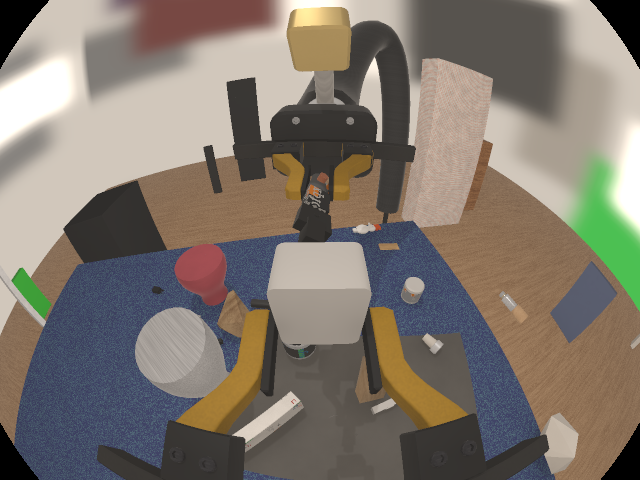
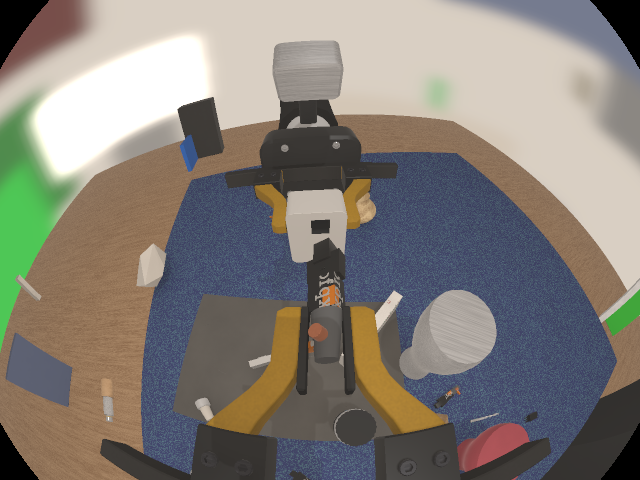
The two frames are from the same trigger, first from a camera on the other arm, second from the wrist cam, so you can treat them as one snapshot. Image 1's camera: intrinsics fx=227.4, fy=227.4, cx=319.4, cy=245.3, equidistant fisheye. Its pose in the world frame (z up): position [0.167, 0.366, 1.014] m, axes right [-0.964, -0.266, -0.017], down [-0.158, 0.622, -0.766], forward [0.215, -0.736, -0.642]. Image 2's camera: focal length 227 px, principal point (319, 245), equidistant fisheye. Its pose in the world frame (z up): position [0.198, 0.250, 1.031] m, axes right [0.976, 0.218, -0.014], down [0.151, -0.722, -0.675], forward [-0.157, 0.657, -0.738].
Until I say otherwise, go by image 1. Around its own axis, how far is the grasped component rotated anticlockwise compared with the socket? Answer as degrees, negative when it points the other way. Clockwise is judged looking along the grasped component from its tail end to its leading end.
31
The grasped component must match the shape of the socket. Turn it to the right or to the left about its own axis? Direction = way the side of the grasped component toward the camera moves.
Left
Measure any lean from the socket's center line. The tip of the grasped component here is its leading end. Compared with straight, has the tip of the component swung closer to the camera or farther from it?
farther
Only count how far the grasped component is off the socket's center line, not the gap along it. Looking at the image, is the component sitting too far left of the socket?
Yes
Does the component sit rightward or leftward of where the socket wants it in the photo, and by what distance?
Leftward, 1.5 mm
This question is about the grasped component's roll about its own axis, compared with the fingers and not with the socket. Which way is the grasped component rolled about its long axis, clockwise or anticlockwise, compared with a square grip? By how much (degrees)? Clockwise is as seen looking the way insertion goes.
Anticlockwise, 31 deg
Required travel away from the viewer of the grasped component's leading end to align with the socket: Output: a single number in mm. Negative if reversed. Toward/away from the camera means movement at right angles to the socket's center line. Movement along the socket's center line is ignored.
-1.8
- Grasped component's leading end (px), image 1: (310, 245)
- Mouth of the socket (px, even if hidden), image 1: (314, 261)
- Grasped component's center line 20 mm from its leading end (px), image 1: (314, 210)
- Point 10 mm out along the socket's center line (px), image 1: (314, 240)
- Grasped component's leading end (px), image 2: (325, 246)
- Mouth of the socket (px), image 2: (320, 227)
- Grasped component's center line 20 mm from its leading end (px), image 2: (326, 285)
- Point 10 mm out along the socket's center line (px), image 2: (321, 244)
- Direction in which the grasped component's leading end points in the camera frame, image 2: [0.01, -0.66, 0.75]
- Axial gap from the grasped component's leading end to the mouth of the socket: 9.6 mm
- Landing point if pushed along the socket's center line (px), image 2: (324, 229)
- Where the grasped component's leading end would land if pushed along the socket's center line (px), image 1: (309, 265)
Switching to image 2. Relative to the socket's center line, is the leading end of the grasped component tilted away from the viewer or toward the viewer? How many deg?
Away, 5 deg
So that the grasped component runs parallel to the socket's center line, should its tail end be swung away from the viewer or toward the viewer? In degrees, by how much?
Away, 5 deg
